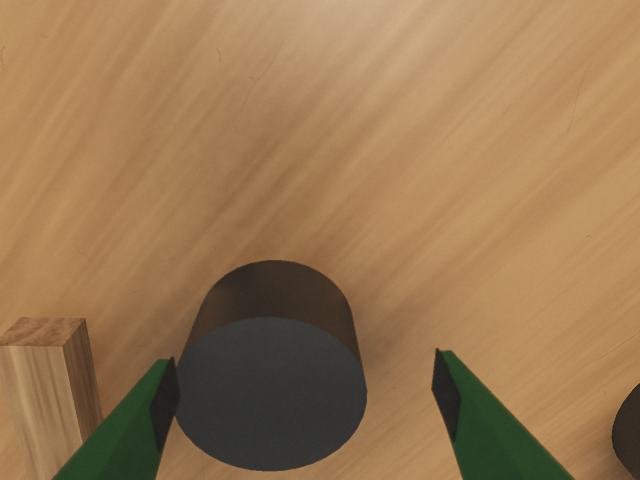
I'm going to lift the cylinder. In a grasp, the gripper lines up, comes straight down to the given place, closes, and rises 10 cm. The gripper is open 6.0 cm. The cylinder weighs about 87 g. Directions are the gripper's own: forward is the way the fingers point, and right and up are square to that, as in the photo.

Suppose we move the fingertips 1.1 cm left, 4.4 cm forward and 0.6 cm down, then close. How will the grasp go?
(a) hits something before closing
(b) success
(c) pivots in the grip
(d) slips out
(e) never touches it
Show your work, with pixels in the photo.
Open fingertips: [179, 303] and [361, 298]
Their height above the table: 1.2 cm
Way in: clear.
The fingers overlap it by 2.5 cm from their tips.
Width at the pads: 5.2 cm
Once gripped, the pads press on it about 20° from head-on.
Weight: about 87 g
Center of mass: [273, 361], 2.0 cm horizontally from the middle of where it's gripped
The pads can hold that.
Answer: b
